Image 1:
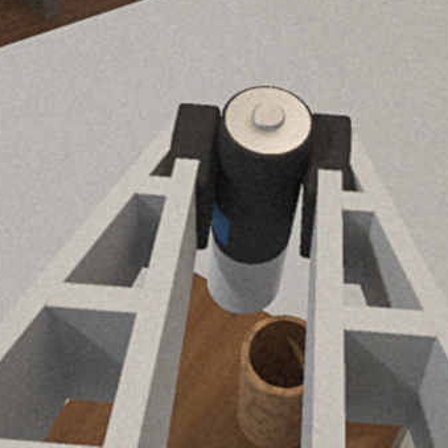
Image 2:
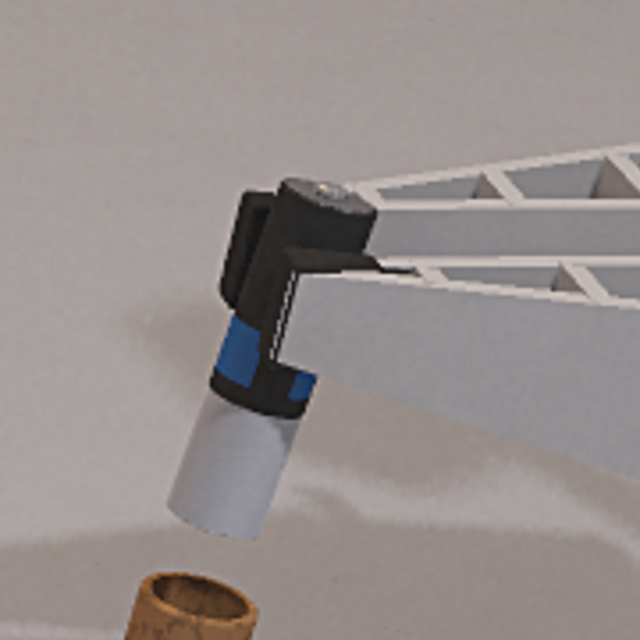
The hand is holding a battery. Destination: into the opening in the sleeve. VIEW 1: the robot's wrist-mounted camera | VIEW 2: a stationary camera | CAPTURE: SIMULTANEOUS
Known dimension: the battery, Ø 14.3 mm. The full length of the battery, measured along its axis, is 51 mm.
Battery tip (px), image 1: (243, 280)
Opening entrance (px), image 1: (285, 353)
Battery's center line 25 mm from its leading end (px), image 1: (254, 210)
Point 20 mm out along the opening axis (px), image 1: (292, 299)
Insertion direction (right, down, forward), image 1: [-0.07, 0.74, 0.67]
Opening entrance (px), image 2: (199, 597)
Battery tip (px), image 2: (212, 519)
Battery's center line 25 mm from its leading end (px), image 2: (270, 360)
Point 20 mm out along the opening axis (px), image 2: (235, 475)
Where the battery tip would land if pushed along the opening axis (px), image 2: (182, 621)
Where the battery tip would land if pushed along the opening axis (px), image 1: (240, 325)
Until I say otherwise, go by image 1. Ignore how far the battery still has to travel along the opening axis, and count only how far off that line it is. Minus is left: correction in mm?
10 mm
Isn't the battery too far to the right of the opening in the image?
No
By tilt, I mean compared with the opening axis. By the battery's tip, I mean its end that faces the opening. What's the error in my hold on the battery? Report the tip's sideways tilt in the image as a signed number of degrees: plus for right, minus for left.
-3°
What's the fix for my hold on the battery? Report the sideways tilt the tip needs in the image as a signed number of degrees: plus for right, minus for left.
3°
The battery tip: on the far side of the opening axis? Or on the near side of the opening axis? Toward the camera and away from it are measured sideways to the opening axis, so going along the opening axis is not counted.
Far side
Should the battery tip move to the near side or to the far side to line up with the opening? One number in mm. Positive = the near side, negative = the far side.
5
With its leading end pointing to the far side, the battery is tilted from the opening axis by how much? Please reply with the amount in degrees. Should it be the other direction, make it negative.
5
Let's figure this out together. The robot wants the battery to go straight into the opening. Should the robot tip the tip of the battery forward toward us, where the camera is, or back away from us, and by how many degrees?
Forward toward us, 5 degrees.
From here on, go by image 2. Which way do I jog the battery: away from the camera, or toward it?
away
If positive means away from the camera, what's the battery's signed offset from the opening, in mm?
-11 mm
